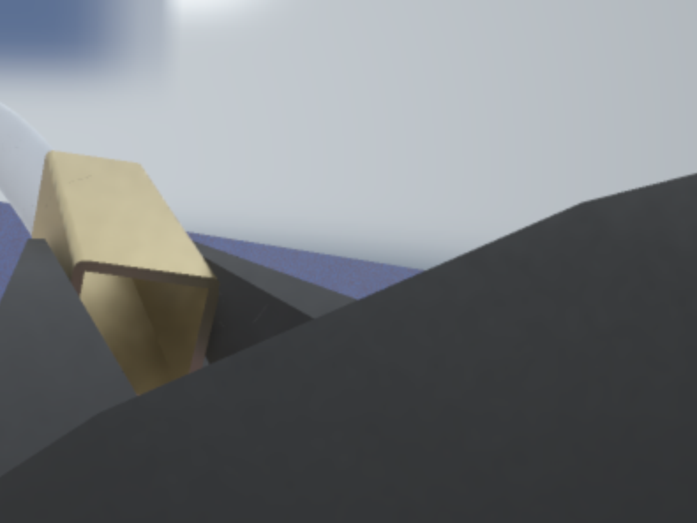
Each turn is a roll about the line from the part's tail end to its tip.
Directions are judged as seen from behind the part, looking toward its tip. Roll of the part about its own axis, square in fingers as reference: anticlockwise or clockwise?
Clockwise
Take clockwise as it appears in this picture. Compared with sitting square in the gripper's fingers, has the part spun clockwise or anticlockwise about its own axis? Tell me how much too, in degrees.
8° clockwise
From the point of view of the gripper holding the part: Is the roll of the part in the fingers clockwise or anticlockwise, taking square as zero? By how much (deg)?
8° clockwise
